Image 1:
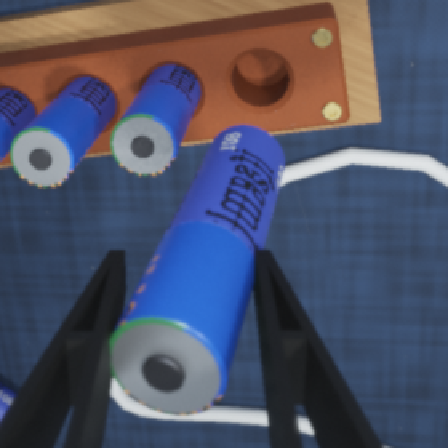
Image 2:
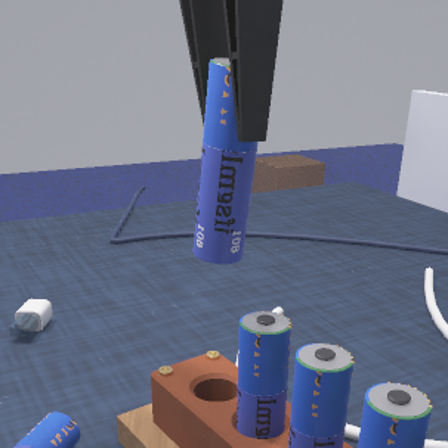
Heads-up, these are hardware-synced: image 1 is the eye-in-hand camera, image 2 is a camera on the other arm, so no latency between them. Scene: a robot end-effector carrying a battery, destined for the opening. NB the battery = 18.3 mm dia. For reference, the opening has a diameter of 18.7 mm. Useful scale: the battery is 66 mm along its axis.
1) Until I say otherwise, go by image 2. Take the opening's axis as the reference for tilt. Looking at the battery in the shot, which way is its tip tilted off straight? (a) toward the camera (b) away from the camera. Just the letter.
b
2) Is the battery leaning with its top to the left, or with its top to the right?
Top to the right
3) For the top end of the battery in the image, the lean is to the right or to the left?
right
